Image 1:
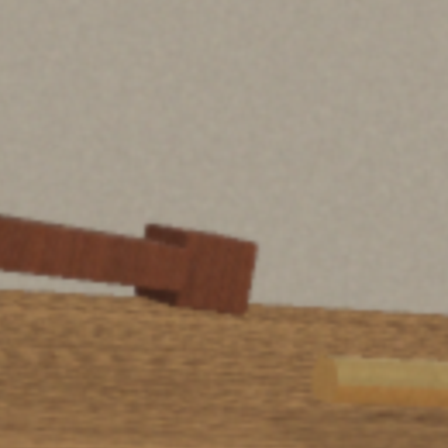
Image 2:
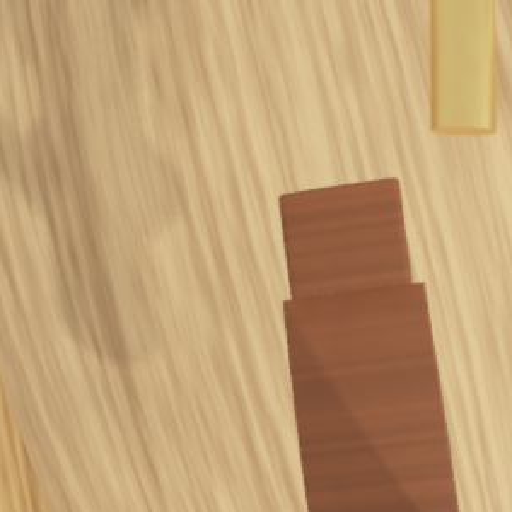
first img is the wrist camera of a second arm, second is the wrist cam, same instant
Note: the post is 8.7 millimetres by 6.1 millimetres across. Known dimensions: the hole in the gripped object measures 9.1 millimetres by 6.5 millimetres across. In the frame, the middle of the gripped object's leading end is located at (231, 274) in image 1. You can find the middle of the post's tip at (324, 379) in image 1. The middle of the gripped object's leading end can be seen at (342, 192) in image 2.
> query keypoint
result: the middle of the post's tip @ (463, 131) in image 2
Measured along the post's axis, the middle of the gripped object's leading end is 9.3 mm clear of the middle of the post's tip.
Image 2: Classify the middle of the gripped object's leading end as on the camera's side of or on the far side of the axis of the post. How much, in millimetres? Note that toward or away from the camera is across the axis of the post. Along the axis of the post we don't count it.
camera's side, 12 mm

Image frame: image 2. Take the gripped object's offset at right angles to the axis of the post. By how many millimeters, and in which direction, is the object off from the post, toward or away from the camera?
12 mm toward the camera

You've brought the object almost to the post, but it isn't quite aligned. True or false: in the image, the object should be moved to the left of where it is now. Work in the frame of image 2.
False

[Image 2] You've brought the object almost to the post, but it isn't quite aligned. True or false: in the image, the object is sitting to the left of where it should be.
True

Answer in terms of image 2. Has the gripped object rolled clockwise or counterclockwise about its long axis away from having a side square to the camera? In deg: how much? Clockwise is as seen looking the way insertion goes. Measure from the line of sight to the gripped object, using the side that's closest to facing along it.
counterclockwise, 5°

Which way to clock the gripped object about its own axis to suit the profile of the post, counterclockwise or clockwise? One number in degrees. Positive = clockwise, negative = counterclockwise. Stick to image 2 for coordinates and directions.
0

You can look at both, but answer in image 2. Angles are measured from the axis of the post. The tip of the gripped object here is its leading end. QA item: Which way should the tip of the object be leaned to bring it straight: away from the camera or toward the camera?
The tip should be leaned 5° toward the camera.

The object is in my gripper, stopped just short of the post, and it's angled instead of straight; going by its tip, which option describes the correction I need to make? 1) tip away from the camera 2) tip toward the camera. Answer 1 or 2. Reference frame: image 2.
2
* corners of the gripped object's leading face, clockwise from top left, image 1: (215, 233), (259, 243), (247, 317), (203, 304)
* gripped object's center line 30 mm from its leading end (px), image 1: (38, 246)
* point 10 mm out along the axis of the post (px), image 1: (257, 376)
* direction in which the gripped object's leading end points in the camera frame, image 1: [0.88, 0.12, 0.47]
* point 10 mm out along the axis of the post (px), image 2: (463, 204)
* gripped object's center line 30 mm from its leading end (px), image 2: (376, 451)
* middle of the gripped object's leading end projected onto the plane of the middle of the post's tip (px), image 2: (342, 113)
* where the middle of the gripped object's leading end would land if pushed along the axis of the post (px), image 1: (291, 277)

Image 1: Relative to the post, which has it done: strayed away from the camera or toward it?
away

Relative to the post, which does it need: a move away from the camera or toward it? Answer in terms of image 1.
toward
